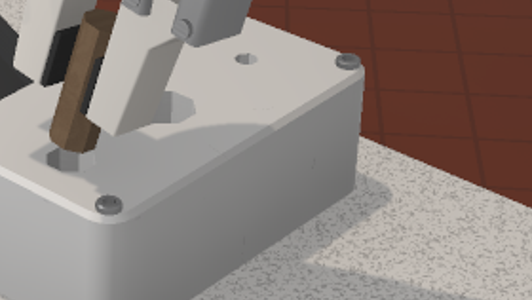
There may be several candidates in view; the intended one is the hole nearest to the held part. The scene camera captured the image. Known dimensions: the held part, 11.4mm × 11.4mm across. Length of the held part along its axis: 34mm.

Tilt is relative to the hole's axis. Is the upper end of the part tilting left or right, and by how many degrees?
Right, 14 degrees
